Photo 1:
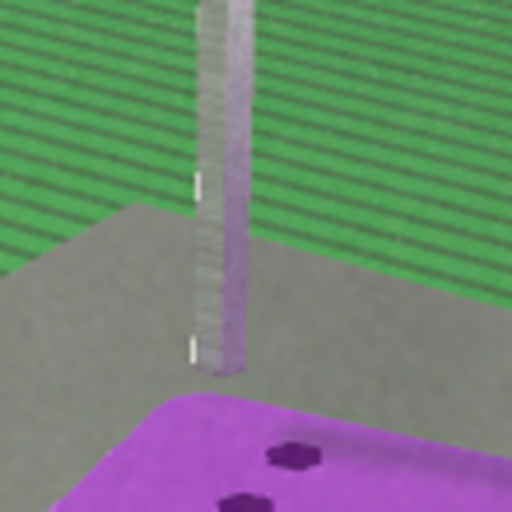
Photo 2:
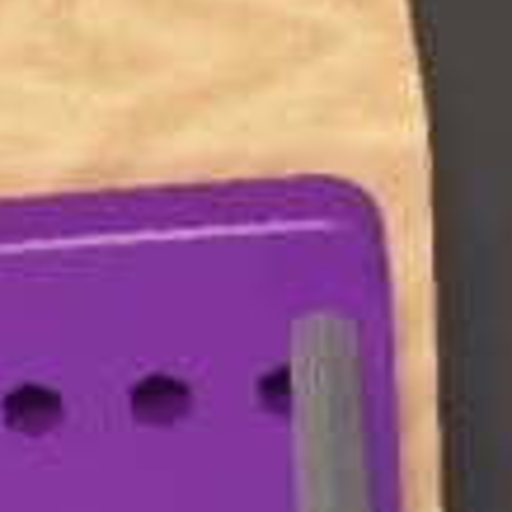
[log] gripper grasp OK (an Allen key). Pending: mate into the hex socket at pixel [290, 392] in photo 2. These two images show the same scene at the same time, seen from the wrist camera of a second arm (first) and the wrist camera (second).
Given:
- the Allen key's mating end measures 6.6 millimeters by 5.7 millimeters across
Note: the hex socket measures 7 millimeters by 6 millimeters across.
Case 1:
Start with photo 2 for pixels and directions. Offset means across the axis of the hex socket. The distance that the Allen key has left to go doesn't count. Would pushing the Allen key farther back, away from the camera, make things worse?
No
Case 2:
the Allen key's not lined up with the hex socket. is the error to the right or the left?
to the right
